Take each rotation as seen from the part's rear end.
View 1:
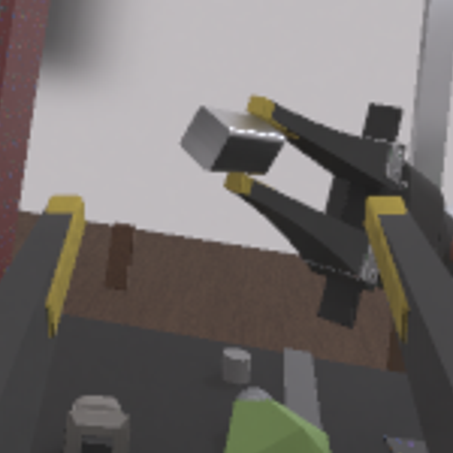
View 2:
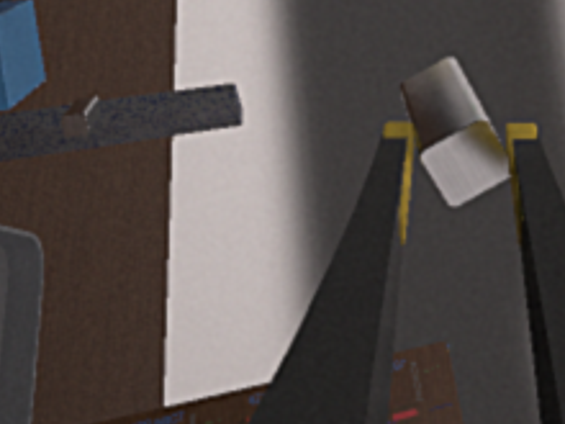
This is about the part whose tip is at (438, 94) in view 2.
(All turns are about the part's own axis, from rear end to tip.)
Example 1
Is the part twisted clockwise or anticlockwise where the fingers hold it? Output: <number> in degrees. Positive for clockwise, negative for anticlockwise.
-25.6

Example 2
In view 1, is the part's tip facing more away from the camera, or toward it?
toward
